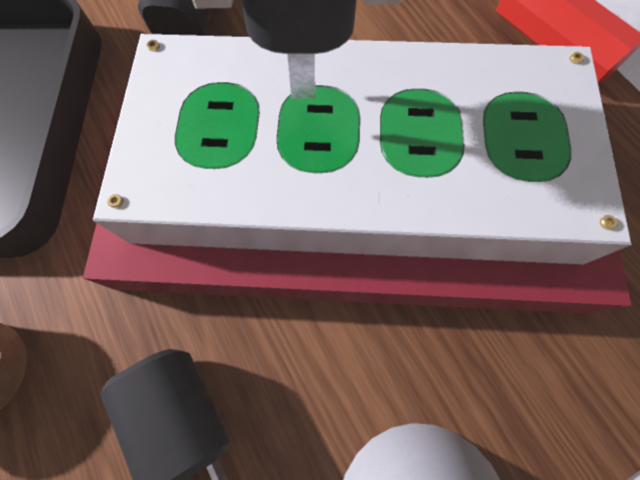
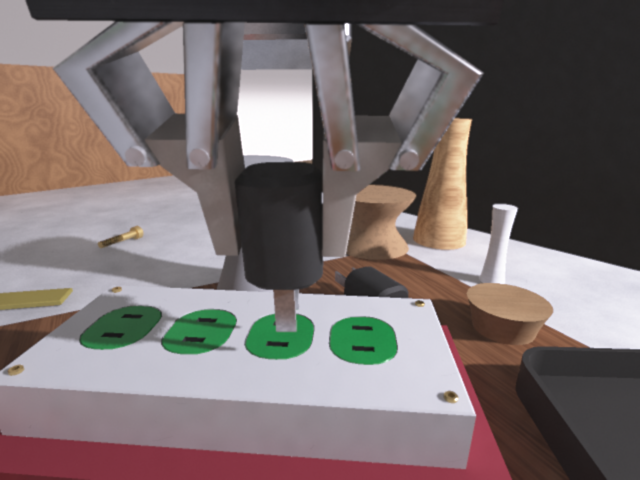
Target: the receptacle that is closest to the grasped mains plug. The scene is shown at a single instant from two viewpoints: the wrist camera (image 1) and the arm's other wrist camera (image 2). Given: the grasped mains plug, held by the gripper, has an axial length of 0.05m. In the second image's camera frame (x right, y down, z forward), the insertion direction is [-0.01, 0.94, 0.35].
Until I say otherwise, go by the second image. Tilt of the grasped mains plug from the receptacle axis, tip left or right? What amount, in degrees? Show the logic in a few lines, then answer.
Tip at (288, 319)
50 mm back along its center line: (279, 169)
If it were straight, that would be at (285, 167)
The difference has a component of 6.0 px left
At about 3.55 px/mm, that's 6.0 / 3.55 = 1.7 mm
Its back end leans asin(1.7 / 50) = 2° that way, so its tip points right
Answer: 2° right
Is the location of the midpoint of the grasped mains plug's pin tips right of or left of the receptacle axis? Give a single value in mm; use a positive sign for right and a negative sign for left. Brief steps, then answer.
Tip at (288, 319), receptacle at (280, 333)
Gap along the axis ≈ 10.8 mm
Pushed straight in, it lands at (289, 347)
Its miss has a component of 8.1 px right
Scale that way ≈ 2.87 px/mm
Offset = 8.1 / 2.87 = 2.8 mm
Answer: 2.8
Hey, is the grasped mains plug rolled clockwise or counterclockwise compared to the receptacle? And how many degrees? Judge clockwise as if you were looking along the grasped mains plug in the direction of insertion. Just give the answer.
4° counterclockwise
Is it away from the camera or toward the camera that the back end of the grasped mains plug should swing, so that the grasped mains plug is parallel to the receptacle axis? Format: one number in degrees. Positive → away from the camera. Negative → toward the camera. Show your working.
If it were straight, the grasped mains plug would be seen about 58° from end-on
It's seen about 56° from end-on
Its back end leans 58 - 56 = 2° toward the camera, so its tip points away from the camera
Answer: 2
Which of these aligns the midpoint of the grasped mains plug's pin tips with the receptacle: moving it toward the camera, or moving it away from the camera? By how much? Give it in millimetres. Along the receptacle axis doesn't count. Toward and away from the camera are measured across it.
8.3 mm away
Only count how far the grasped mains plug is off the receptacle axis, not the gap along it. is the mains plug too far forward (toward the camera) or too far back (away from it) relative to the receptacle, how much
too far forward, 8.3 mm
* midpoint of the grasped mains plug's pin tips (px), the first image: (303, 78)
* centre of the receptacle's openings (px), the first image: (318, 127)
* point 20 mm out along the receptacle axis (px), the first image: (316, 77)
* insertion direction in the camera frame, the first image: [0.02, 0.31, 0.95]
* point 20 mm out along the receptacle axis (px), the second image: (279, 283)
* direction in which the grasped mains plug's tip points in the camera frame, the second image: [0.02, 0.92, 0.39]
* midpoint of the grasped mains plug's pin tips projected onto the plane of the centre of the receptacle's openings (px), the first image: (305, 104)
